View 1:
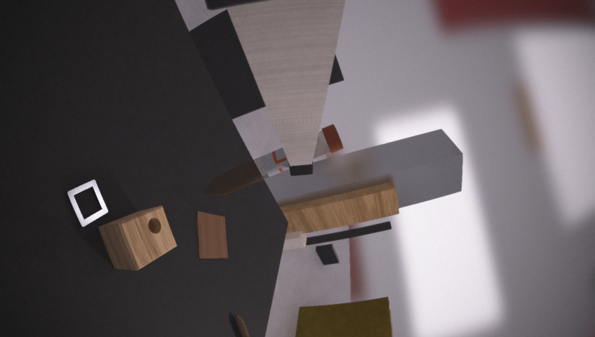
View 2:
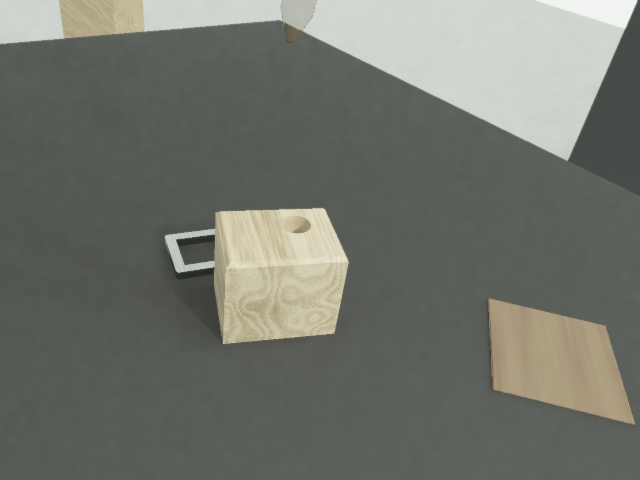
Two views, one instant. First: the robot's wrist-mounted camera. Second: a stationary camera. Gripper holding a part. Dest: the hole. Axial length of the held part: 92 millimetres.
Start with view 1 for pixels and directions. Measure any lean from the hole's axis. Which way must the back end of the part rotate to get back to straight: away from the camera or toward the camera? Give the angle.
Toward the camera, 8.6°
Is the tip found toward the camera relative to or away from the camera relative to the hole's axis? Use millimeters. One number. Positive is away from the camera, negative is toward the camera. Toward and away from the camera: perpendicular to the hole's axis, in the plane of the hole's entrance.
-9.1
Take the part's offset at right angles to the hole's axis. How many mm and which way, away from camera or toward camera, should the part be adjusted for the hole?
9.1 mm away from the camera.
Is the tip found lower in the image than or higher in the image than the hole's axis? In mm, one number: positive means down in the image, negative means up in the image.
-16.4
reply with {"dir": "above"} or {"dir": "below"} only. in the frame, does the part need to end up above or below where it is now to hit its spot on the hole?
{"dir": "below"}
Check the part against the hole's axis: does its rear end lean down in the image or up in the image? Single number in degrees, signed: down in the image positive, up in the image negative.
-8.0
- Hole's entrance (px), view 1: x=154, y=225
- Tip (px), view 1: x=205, y=192
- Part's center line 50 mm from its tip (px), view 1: x=273, y=163
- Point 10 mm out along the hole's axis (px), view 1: x=161, y=224
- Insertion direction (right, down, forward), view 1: [-0.92, 0.24, 0.29]
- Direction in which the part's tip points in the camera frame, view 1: [-0.92, 0.37, 0.14]
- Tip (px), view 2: x=289, y=42
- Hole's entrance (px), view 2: x=295, y=224
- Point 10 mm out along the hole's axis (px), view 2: x=297, y=205
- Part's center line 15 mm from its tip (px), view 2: x=298, y=2
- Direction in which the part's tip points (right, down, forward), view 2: [-0.26, 0.86, 0.43]
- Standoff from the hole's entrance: 76.4 mm
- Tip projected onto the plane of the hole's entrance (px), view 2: x=274, y=203
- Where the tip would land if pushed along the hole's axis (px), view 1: x=142, y=208
